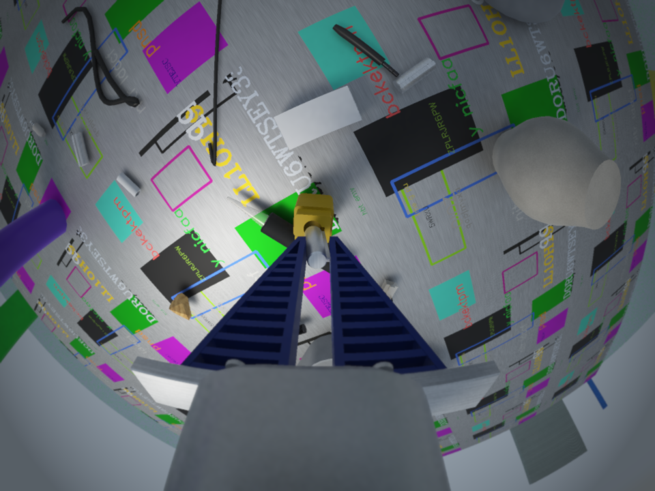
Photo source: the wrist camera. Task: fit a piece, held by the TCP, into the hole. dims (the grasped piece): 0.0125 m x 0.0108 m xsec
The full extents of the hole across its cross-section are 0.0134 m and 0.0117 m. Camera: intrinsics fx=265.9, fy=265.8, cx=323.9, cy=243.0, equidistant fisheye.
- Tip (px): (313, 233)
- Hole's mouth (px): (312, 229)
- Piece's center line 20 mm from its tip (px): (315, 249)
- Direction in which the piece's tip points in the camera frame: [-0.10, -0.48, 0.87]
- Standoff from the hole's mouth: 3.4 mm
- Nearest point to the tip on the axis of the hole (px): (312, 231)
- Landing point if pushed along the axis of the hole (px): (313, 230)

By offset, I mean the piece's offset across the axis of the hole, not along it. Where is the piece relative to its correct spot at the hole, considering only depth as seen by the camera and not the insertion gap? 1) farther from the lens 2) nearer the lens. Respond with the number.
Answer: 1

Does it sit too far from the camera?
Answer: Yes.

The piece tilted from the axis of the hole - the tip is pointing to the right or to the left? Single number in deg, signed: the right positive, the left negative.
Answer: -6

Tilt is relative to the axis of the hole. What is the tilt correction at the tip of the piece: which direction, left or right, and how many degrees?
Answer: Right, 6°

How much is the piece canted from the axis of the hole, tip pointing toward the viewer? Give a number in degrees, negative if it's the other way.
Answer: 0
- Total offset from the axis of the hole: 1.4 mm
